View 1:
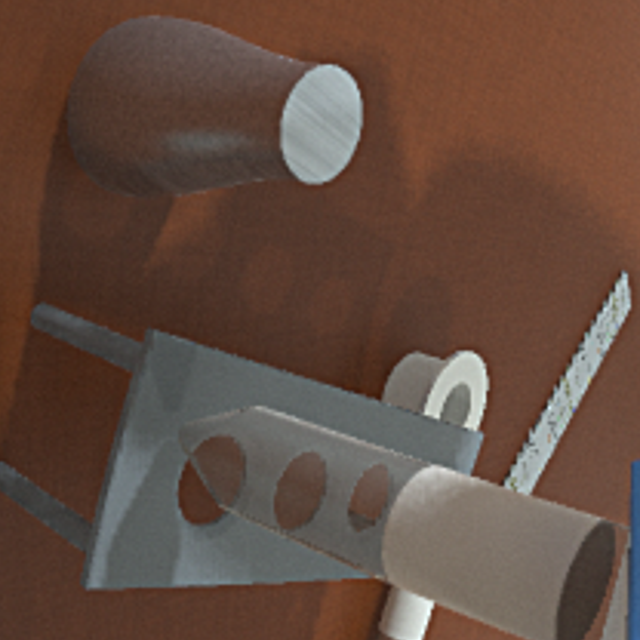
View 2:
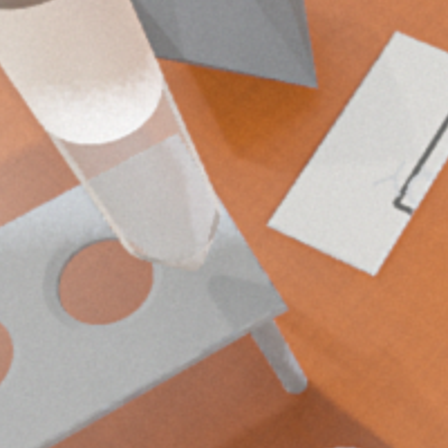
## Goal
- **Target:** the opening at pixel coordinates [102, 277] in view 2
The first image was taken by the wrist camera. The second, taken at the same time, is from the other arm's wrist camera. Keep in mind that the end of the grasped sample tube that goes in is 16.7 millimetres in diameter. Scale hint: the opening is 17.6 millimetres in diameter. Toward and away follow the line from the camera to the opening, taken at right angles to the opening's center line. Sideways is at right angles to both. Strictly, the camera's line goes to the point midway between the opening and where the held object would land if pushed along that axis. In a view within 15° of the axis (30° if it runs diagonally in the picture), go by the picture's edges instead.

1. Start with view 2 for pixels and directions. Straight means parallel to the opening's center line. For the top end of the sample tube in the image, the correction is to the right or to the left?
left
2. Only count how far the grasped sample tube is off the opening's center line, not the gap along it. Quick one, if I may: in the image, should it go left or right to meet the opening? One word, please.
left
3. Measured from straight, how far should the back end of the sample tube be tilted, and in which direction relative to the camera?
2°, away from the camera
